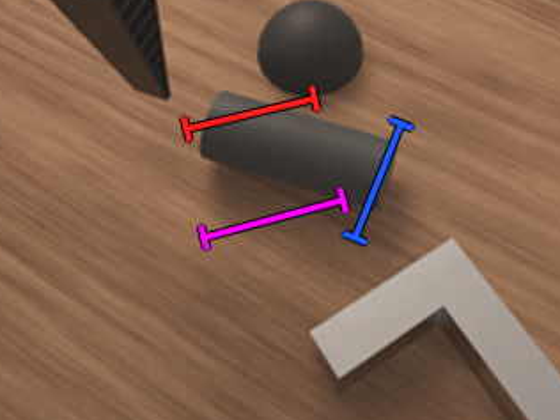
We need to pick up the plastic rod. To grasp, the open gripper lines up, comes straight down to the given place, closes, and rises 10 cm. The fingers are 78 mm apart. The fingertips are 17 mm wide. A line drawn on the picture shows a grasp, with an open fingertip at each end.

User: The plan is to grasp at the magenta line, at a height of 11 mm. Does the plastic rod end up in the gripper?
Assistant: No.
